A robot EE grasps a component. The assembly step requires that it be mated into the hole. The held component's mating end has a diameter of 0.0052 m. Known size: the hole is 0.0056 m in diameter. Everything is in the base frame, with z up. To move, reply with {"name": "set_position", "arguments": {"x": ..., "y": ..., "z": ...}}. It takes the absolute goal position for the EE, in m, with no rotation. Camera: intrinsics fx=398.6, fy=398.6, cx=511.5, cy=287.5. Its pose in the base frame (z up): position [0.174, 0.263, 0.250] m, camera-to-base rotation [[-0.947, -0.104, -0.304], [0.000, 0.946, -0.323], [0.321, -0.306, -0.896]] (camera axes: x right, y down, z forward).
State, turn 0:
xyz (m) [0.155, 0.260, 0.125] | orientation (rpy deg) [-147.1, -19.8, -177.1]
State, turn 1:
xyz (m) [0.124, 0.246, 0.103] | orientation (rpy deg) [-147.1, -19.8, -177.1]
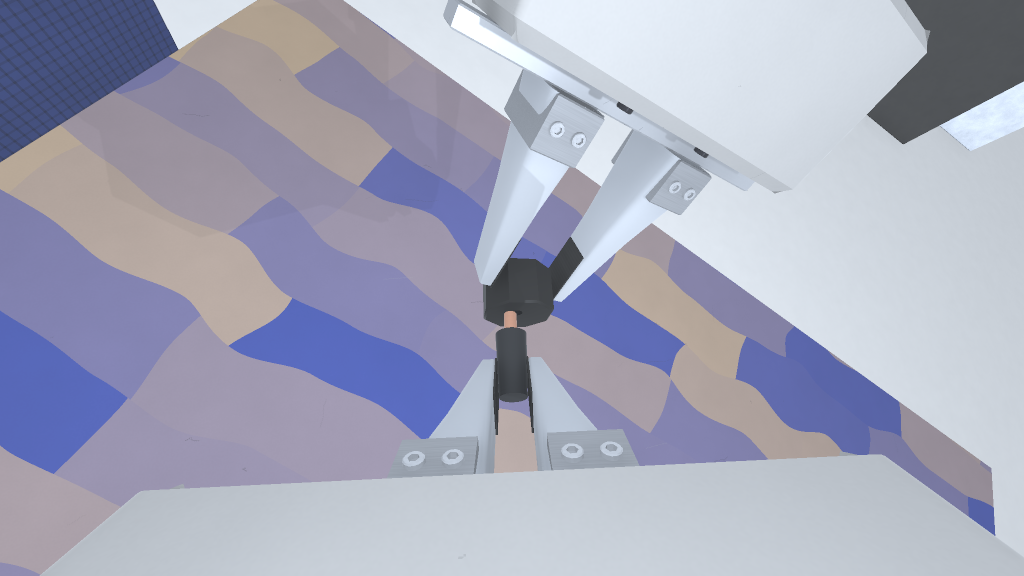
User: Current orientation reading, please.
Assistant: [-147.1, -19.8, -177.1]

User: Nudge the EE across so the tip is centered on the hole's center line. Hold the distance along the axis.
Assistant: {"name": "set_position", "arguments": {"x": 0.120, "y": 0.246, "z": 0.100}}

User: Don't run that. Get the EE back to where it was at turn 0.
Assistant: {"name": "set_position", "arguments": {"x": 0.155, "y": 0.260, "z": 0.125}}
